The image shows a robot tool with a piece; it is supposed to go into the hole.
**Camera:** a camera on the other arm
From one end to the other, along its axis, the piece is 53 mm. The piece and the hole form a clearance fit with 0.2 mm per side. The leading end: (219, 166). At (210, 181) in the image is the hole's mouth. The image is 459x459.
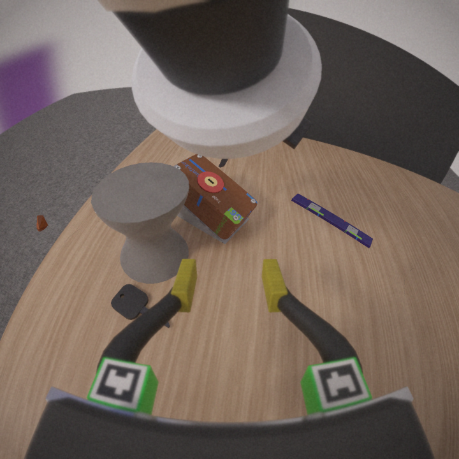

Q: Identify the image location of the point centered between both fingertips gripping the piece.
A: (240, 131)

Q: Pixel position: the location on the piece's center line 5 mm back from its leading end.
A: (222, 162)

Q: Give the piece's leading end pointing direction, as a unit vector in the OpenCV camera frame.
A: [-0.45, 0.59, 0.67]

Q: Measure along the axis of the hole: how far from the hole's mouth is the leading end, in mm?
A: 20 mm

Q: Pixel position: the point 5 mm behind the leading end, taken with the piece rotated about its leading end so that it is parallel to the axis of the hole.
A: (221, 162)

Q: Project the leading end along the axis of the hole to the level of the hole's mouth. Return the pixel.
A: (212, 181)

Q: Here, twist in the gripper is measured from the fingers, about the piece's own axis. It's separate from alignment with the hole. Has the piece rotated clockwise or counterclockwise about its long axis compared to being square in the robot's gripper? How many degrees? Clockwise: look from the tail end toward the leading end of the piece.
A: Can't tell exactly from this view: probably between 21 degrees clockwise and 28 degrees counterclockwise. I'd look again from closer, or from another side.

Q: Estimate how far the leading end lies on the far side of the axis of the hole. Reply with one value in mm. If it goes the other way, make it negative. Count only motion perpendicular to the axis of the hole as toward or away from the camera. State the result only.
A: 1

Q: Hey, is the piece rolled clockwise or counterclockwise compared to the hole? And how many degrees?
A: Can't tell exactly from this view: somewhere between 29 degrees clockwise and 20 degrees counterclockwise. A closer look or another angle would help.

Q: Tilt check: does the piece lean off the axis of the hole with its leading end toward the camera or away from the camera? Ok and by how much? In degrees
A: Unclear from this view: somewhere between 40 degrees toward and 3 degrees toward. I'd look again from closer, or from another side.

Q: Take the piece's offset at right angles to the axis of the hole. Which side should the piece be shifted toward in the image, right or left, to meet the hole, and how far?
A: Left, 1 mm

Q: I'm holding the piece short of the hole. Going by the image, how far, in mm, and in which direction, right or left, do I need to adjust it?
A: 1 mm, left
